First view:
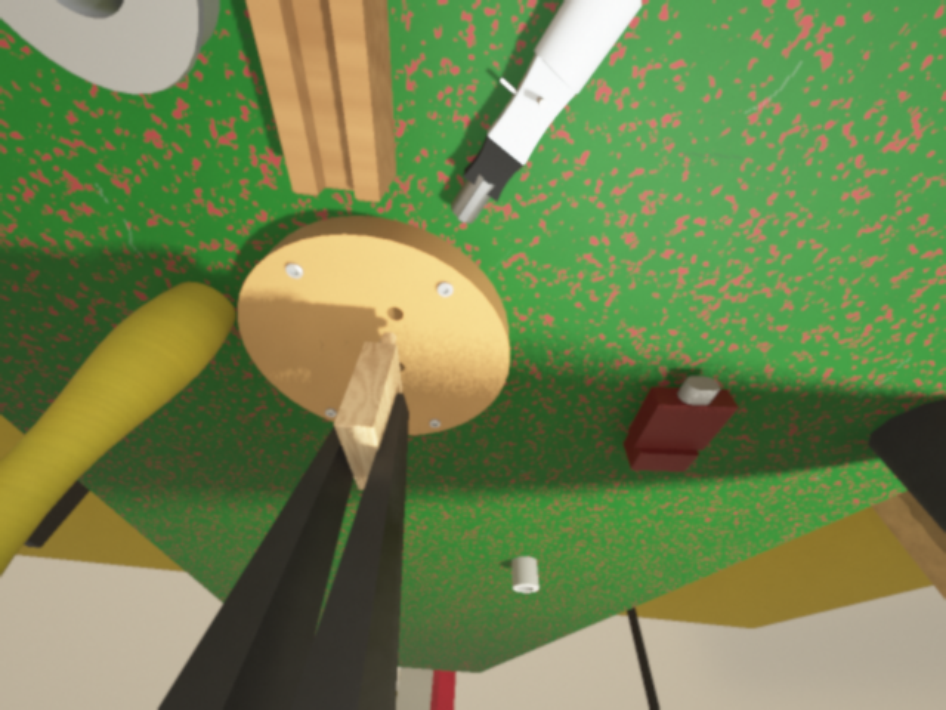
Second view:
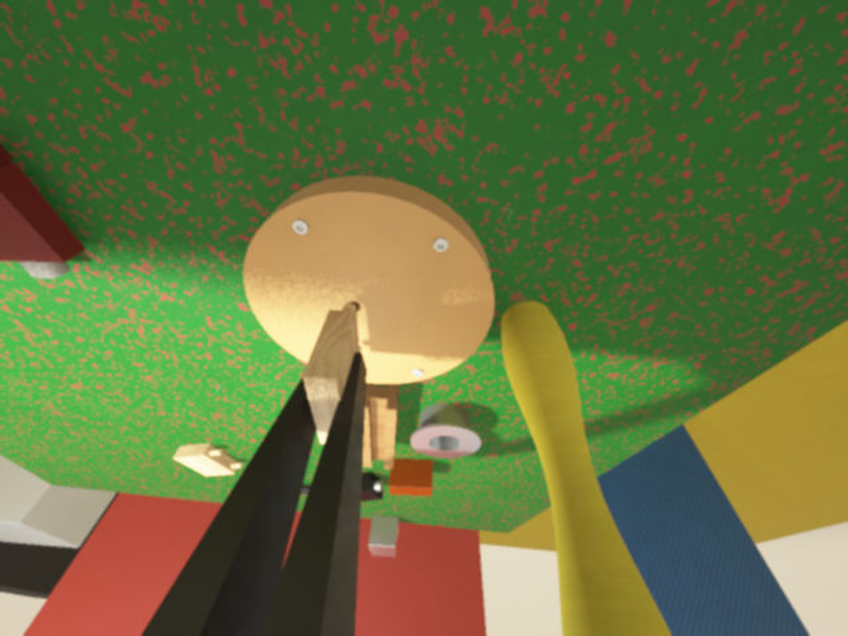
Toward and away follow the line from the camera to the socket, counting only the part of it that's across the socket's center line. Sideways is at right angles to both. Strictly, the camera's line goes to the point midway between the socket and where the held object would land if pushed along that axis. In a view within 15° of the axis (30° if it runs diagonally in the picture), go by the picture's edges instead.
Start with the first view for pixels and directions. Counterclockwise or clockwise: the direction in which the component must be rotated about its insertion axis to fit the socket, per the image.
clockwise
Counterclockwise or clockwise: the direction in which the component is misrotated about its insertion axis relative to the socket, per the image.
counterclockwise
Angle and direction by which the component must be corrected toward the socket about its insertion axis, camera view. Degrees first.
2.5° clockwise
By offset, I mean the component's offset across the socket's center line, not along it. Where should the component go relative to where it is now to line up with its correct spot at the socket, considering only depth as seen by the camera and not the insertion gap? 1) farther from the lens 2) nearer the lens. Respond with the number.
2
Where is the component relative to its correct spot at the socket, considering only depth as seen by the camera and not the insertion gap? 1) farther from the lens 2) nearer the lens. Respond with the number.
1
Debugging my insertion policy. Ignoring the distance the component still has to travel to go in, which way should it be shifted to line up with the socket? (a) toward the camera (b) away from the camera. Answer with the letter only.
a
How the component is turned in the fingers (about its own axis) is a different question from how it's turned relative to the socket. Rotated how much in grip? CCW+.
-7.9°
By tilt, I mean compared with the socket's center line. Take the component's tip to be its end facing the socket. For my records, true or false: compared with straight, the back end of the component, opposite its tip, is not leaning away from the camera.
False
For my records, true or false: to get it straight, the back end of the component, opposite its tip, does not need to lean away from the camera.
True
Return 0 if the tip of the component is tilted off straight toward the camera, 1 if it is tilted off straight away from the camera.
0
